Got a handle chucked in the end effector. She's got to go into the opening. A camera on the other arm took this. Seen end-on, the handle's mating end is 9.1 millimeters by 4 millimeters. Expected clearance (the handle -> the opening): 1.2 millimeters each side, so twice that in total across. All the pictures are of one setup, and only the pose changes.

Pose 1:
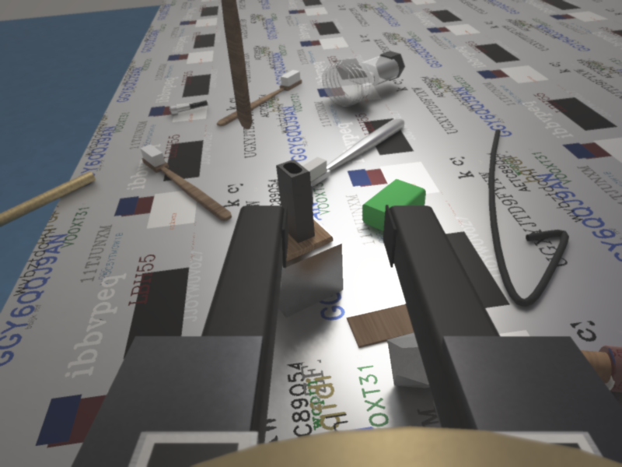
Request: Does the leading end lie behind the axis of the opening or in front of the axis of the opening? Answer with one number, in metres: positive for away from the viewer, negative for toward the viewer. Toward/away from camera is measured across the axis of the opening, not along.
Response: +0.0231
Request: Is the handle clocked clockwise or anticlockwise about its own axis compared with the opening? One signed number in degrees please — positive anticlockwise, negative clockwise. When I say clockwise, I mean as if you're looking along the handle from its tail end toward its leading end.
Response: +11.5
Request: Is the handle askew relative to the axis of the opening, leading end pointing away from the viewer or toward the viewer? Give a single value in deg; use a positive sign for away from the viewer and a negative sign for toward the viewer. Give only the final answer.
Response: +7.5
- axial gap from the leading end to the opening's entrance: 0.0123 m

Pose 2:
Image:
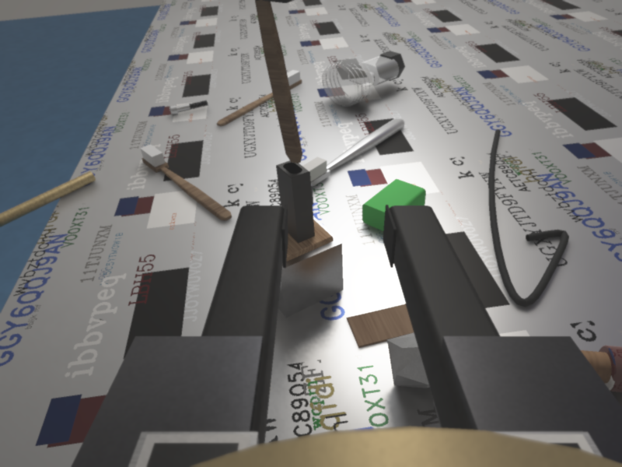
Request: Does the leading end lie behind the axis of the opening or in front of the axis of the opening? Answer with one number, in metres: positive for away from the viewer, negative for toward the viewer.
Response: +0.0003
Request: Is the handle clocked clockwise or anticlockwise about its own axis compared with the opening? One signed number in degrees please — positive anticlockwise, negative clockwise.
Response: +21.1
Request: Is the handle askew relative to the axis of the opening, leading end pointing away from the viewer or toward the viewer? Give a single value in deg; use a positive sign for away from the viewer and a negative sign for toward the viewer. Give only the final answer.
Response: -3.0
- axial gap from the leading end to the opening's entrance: 0.0031 m

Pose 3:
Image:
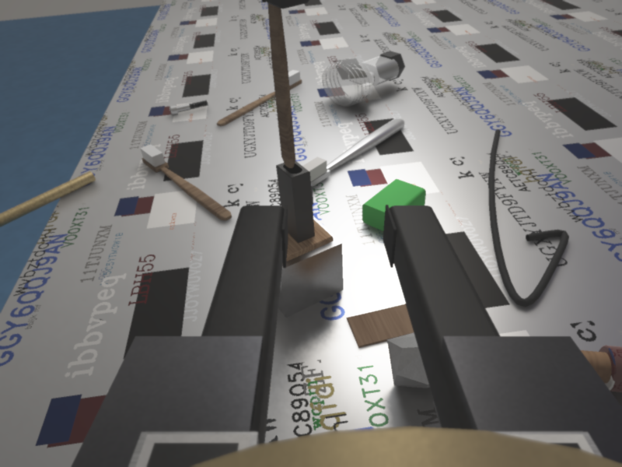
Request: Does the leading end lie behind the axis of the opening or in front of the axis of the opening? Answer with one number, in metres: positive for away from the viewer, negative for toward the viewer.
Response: -0.0015
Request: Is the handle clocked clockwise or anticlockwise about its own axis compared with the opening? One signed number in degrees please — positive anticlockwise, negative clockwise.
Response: +1.3
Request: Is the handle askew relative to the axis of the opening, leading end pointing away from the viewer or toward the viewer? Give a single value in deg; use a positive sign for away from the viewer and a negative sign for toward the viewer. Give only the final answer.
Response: -3.8
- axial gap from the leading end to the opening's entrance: 0.0022 m

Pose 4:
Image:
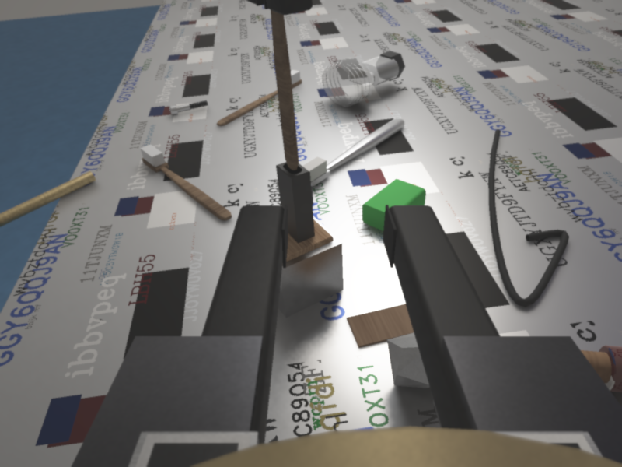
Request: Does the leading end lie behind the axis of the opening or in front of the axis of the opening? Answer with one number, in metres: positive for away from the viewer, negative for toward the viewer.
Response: 0.0000
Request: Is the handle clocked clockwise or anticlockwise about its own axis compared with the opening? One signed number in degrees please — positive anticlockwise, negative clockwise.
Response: 0.0
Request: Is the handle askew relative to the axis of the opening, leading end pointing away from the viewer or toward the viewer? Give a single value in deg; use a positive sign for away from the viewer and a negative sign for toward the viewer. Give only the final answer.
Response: 0.0
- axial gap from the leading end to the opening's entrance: 0.0001 m

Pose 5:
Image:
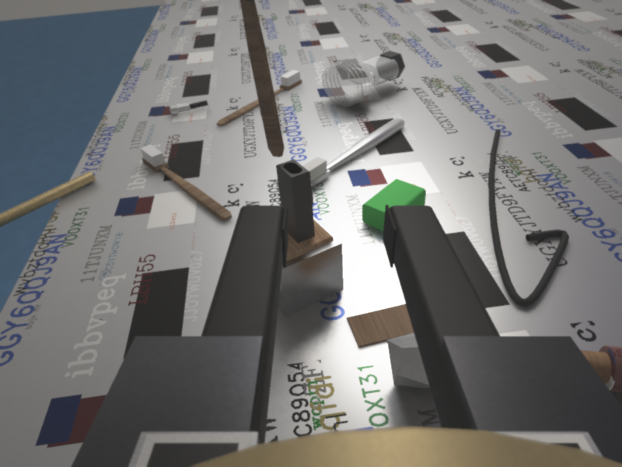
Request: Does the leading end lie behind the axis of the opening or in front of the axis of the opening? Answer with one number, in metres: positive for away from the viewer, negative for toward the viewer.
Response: +0.0082
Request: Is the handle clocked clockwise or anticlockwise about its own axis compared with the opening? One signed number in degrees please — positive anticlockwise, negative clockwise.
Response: +21.7
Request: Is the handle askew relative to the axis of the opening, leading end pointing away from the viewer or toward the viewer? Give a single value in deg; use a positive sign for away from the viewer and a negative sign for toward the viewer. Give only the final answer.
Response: -10.6
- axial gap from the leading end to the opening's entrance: 0.0027 m

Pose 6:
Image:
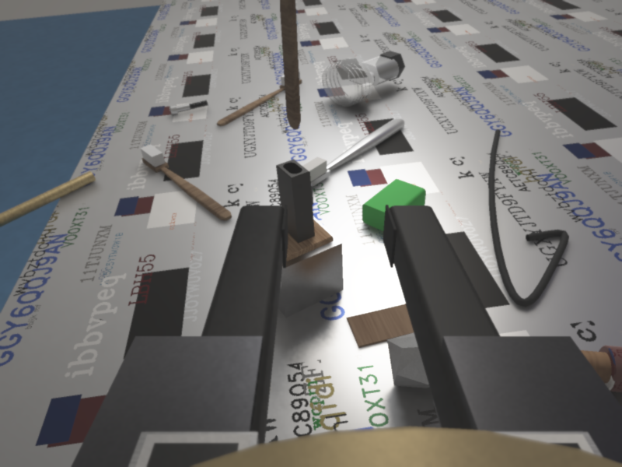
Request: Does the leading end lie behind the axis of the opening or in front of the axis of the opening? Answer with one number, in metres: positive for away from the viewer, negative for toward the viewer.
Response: +0.0012
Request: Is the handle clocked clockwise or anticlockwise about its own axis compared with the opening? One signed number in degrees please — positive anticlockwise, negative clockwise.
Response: -2.9
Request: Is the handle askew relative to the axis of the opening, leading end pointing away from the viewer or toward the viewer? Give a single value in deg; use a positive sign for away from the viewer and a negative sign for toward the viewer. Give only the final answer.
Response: -0.3
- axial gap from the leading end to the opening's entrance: 0.0197 m

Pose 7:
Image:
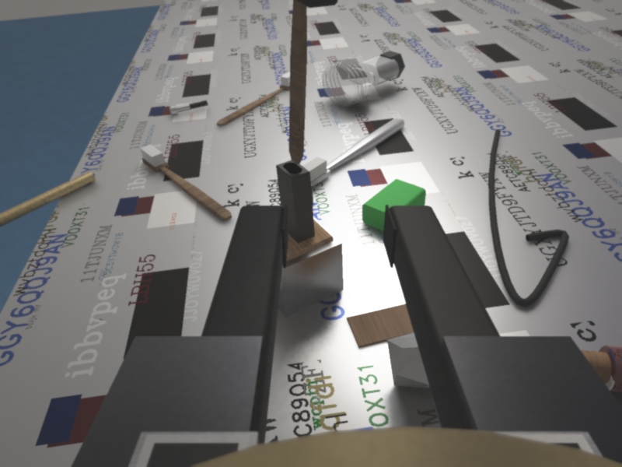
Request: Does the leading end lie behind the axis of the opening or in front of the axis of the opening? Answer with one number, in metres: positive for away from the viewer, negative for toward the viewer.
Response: +0.0010
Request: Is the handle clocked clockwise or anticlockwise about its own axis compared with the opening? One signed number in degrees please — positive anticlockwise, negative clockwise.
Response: +2.7
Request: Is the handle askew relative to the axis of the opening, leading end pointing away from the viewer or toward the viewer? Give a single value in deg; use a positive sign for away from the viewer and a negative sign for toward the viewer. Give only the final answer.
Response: +0.8
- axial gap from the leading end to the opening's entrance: 0.0028 m

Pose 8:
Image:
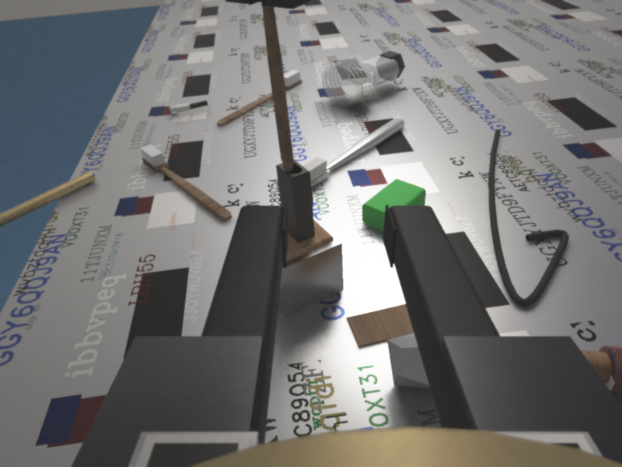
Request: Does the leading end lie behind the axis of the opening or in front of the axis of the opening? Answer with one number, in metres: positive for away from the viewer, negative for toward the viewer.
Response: -0.0019
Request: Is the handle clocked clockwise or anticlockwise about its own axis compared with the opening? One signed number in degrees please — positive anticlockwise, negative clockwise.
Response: -6.2
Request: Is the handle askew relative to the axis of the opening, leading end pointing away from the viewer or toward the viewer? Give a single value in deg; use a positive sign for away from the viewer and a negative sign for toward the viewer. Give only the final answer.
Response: -3.1
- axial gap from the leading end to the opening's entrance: 0.0010 m
